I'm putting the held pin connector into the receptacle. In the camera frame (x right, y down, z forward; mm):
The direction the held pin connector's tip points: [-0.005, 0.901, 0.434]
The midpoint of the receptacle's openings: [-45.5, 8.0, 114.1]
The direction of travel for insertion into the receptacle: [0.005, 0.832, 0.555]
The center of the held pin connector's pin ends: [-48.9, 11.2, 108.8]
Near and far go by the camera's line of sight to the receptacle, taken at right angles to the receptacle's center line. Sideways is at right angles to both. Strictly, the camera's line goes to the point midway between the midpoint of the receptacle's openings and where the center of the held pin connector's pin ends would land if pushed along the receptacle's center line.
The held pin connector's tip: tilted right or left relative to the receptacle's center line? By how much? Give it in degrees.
left, 4 deg
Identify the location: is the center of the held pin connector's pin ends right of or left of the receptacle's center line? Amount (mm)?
left, 6.0 mm
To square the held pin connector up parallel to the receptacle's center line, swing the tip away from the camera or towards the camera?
away
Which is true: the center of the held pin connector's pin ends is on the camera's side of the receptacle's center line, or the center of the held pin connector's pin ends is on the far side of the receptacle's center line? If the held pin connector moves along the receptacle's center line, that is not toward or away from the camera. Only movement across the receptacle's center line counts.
camera's side
